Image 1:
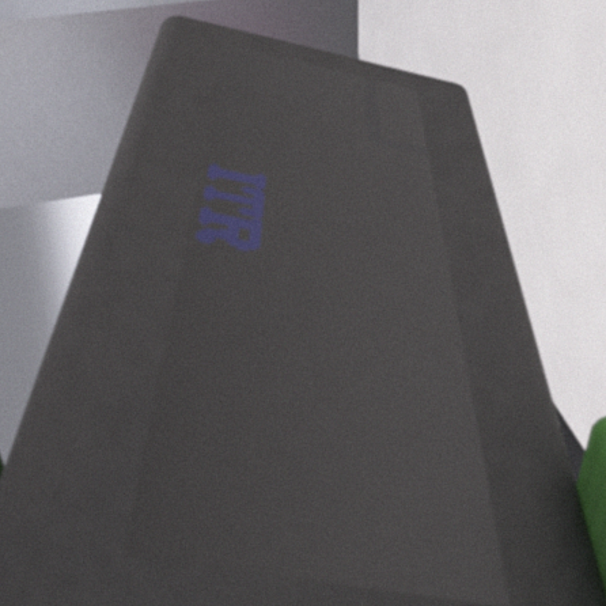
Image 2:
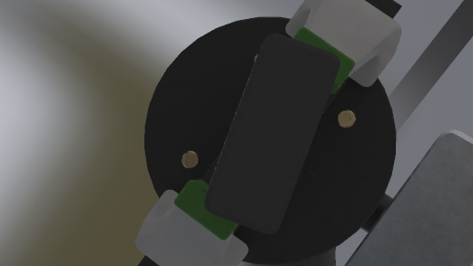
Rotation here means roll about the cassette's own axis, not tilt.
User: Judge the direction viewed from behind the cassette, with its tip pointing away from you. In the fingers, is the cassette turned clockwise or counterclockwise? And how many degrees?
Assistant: 16 degrees clockwise
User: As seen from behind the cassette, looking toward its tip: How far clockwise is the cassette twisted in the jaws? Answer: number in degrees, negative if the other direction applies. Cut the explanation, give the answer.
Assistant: 16
